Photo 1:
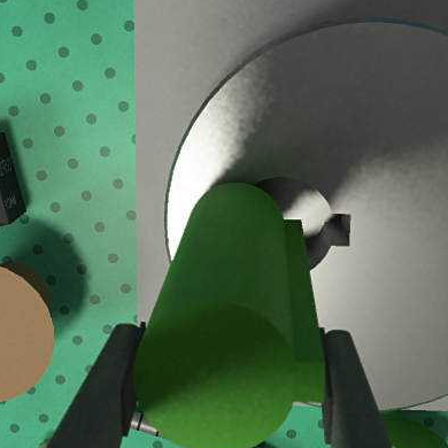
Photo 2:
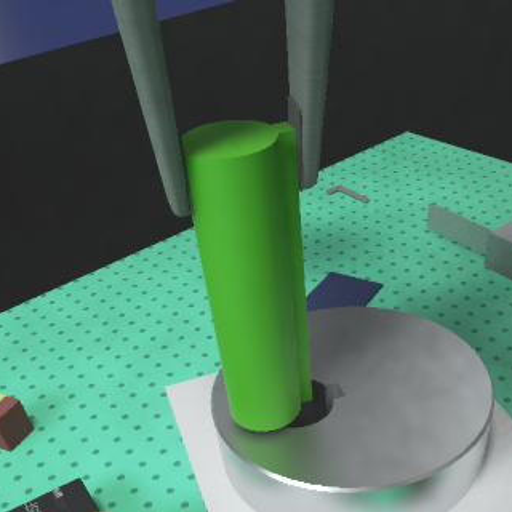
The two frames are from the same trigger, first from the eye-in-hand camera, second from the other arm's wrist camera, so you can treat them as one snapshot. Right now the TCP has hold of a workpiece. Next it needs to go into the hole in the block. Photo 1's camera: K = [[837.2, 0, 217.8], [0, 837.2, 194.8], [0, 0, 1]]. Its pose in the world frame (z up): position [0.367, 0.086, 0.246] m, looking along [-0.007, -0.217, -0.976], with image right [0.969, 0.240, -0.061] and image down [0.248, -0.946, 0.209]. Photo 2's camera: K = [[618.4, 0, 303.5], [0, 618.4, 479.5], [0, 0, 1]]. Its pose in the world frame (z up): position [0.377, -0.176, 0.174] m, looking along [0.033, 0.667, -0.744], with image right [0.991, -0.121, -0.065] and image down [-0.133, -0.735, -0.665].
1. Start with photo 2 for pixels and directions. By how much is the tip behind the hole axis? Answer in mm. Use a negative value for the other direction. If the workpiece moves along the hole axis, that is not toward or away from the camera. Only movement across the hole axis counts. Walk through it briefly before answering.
Photo 2: tip at (265,406), hole at (296,401)
Photo 1: tip at (236,230), hole at (281,228)
Let g be the gap along the axis, d the offset away from photo 2's camera, and s the offset to the right in photo 2
s ≈ -13.2 mm
In photo 2 it looks -0.8 mm out along the axis: 0.76 g + 0.65 d + 0.02 s = -0.8
In photo 1 it looks -0.1 mm out along the axis: 0.25 g - 0.92 d + 0.31 s = -0.1
Solving: g = 2.4 mm, d = -3.7 mm
Answer: -3.7
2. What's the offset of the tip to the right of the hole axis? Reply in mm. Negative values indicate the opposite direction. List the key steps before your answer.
Tip at (265,406), hole at (296,401)
Gap along the axis ≈ 2.5 mm
Pushed straight in, it lands at (266,411)
Its miss has a component of 31.0 px to the left
Scale that way ≈ 2.34 px/mm
Offset = 31.0 / 2.34 = 13.2 mm
Answer: -13.2
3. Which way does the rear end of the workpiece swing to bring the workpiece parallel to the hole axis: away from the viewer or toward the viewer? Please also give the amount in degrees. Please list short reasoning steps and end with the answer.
If it were straight, the workpiece would be seen about 49° from end-on
It's seen about 49° from end-on
Its rear end leans 49 - 49 = 0°
Answer: 0 degrees
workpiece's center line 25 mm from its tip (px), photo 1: (232,253)
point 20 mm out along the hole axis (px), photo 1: (282,246)
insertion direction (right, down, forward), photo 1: [0.06, -0.21, 0.98]
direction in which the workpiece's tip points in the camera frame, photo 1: [0.06, -0.21, 0.98]
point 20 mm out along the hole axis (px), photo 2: (292,364)
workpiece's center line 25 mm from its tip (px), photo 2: (259,358)
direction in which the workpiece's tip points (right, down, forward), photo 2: [0.06, 0.66, 0.75]
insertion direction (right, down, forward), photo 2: [0.06, 0.66, 0.74]
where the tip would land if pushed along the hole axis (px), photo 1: (236,228)
